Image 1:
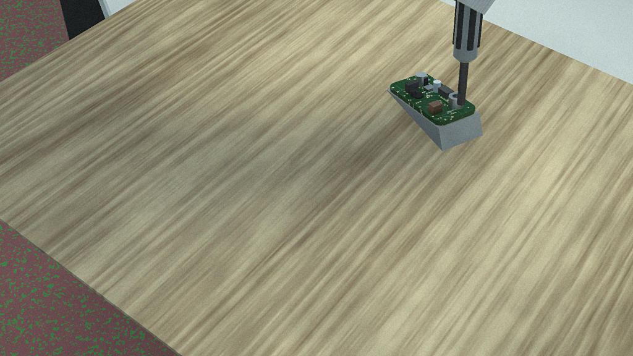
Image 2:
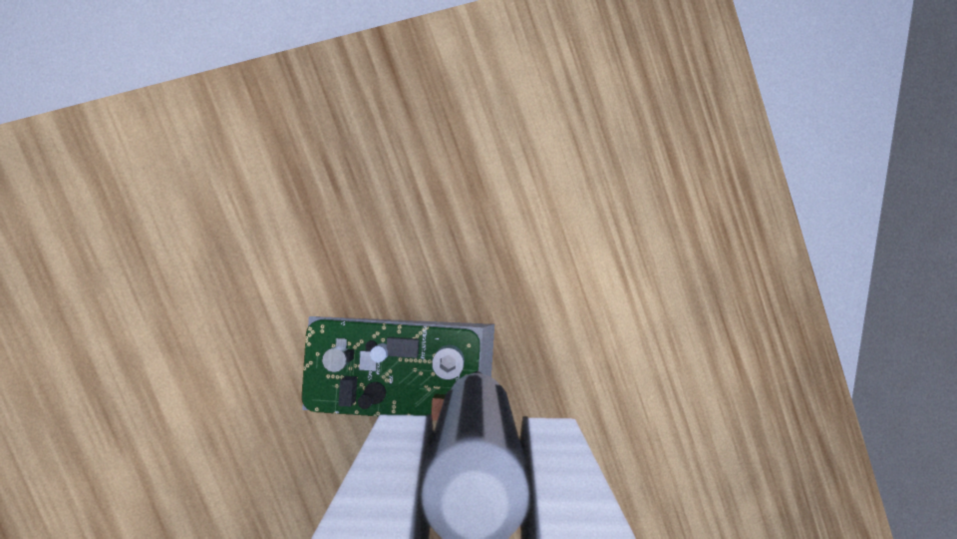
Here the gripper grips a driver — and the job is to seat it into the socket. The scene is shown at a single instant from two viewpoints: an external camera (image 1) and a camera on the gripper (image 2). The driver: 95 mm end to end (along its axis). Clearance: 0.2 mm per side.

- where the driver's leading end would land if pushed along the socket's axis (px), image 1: [460, 104]
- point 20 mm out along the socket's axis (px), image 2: [443, 376]
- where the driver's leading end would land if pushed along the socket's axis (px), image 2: [477, 378]
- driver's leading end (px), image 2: [477, 378]
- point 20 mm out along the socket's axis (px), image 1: [457, 68]
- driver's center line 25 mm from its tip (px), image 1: [463, 68]
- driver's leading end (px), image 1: [460, 103]
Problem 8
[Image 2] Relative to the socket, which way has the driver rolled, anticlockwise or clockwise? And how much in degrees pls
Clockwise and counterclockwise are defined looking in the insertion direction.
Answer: anticlockwise, 3 deg
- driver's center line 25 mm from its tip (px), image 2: [476, 394]
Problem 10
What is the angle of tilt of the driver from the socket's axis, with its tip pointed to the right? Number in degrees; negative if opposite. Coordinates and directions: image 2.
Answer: 0
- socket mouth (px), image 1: [456, 95]
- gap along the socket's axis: 0.2 mm
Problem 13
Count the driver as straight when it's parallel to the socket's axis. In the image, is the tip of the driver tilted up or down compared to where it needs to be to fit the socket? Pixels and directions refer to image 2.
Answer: down
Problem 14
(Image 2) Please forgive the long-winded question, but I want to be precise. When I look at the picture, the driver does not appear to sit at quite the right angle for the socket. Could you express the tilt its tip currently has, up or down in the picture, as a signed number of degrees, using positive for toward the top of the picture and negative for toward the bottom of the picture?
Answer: -2°
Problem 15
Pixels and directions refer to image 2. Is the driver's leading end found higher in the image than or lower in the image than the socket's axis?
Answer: lower
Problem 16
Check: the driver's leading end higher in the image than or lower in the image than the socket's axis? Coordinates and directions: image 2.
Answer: lower
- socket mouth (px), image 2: [447, 363]
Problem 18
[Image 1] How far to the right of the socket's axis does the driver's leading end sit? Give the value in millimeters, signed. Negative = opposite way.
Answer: 3.0
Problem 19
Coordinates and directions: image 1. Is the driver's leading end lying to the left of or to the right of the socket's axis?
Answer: right
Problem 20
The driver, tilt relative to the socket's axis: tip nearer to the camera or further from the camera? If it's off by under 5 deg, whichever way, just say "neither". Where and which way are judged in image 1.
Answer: neither
